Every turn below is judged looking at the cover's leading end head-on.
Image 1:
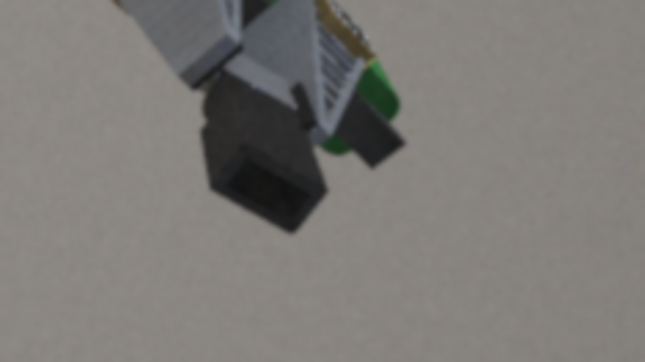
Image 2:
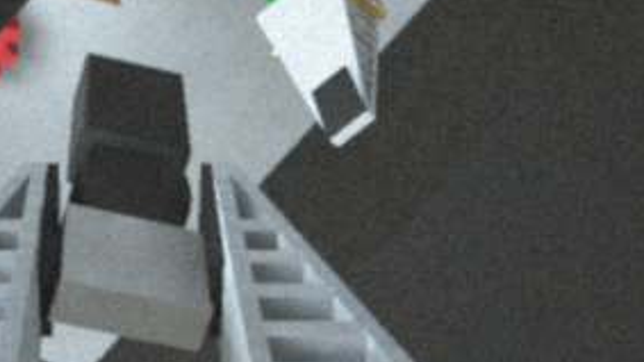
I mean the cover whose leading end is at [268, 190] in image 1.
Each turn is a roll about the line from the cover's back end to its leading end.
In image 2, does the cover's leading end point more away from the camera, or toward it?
away

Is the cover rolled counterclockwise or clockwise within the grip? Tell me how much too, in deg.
counterclockwise, 15°

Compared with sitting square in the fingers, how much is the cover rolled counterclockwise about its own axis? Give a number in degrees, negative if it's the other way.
15
